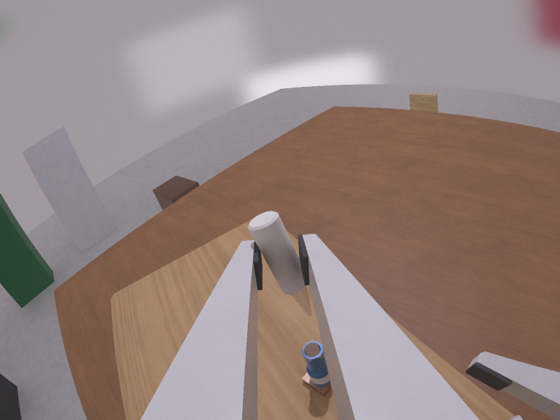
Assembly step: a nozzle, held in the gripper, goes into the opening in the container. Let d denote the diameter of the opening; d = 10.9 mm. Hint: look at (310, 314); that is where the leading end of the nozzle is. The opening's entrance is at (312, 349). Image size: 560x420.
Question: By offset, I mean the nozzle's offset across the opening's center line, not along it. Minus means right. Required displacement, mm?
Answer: 5.5 mm

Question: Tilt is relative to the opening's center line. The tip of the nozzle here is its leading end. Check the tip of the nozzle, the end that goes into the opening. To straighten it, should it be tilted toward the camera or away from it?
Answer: Away from it

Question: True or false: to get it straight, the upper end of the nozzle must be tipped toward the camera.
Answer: True

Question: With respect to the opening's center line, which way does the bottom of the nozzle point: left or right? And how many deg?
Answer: right, 7°

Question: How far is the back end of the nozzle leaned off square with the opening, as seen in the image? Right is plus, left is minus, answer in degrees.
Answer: -7°

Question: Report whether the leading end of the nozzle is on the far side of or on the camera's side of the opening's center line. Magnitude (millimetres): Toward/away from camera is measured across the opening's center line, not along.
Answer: far side, 1.6 mm

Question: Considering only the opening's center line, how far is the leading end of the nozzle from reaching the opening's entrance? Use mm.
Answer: 36.5 mm

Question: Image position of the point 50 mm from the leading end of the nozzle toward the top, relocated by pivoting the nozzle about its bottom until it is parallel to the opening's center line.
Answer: (290, 250)

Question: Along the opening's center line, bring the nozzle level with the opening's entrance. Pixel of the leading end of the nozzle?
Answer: (319, 345)

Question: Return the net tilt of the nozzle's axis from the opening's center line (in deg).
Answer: 12°
